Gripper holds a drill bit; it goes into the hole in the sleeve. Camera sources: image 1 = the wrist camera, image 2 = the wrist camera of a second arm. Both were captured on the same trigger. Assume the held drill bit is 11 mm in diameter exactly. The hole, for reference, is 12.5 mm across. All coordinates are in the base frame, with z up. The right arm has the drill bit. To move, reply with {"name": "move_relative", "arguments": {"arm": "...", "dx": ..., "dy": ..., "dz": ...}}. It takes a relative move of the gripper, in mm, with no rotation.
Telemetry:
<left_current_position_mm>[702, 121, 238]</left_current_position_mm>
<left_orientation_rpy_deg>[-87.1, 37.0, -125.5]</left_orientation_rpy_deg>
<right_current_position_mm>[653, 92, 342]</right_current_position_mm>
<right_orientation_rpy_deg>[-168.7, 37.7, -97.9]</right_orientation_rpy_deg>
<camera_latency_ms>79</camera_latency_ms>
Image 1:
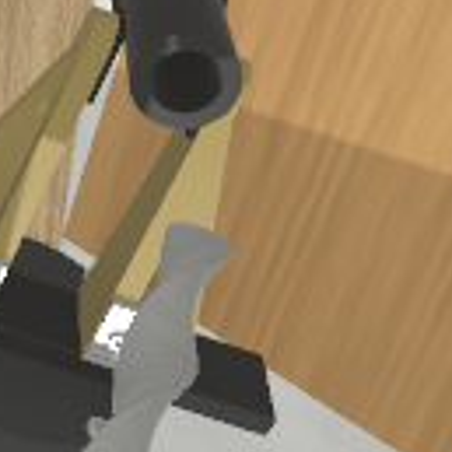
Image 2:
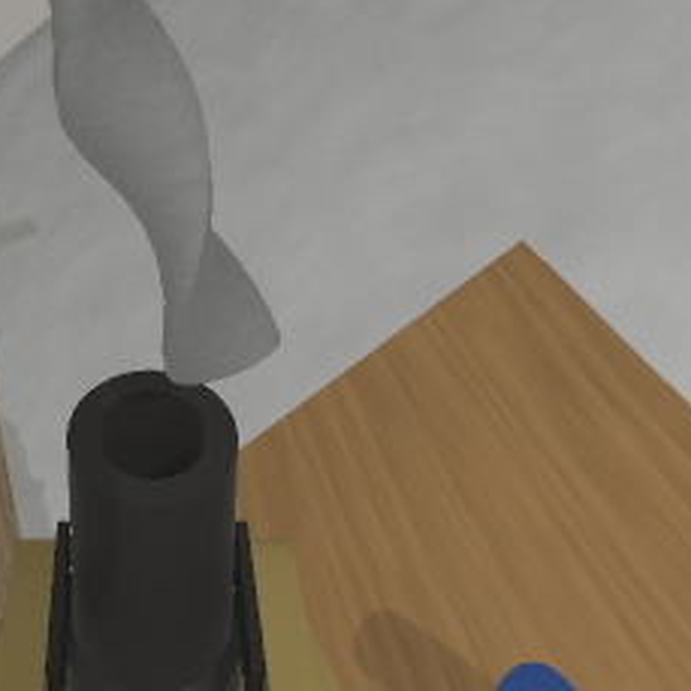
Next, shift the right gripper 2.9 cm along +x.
{"name": "move_relative", "arguments": {"arm": "right", "dx": 29, "dy": 0, "dz": 0}}
